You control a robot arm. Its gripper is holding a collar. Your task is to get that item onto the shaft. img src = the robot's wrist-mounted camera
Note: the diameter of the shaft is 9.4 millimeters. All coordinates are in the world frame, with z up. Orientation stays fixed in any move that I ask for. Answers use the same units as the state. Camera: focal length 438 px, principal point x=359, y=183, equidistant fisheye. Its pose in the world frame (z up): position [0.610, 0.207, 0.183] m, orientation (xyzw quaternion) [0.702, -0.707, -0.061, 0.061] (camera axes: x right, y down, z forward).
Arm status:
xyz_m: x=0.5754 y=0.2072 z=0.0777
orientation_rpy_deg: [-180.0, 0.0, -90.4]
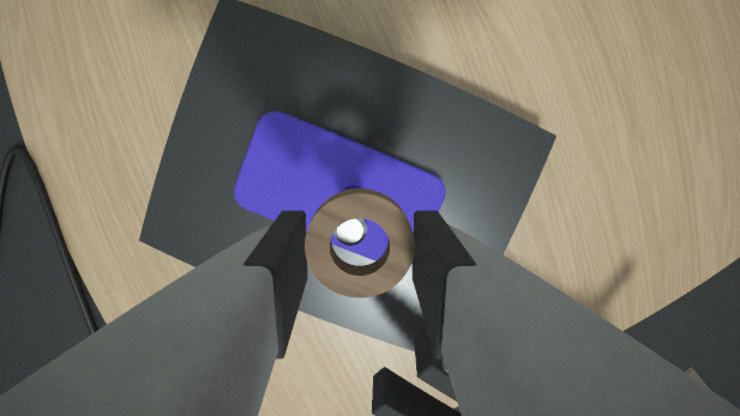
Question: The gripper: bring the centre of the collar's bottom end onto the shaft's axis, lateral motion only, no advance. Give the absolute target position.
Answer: x=0.5759 y=0.2099 z=0.0777
